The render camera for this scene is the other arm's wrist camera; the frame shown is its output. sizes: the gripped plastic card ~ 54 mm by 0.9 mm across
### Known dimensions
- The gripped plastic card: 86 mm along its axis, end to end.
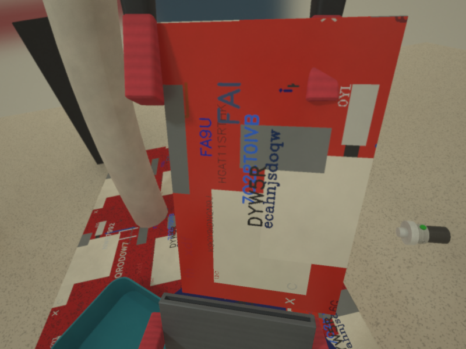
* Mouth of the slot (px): (234, 308)
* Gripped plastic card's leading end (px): (255, 302)
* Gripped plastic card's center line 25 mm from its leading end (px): (258, 245)
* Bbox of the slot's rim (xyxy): [165, 295, 309, 321]
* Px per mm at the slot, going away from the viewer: 2.4
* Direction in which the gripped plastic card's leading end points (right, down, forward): [-0.01, 0.93, 0.37]
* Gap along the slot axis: 5.3 mm
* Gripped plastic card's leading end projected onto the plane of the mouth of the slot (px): (254, 313)

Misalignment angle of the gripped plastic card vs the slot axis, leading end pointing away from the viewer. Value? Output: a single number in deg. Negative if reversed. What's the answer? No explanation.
0

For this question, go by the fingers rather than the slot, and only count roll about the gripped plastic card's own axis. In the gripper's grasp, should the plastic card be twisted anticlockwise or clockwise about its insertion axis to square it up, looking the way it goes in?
Anticlockwise

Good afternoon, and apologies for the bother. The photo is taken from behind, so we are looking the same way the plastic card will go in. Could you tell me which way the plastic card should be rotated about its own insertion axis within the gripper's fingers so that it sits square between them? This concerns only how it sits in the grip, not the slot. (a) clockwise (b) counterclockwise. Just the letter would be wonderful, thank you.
b
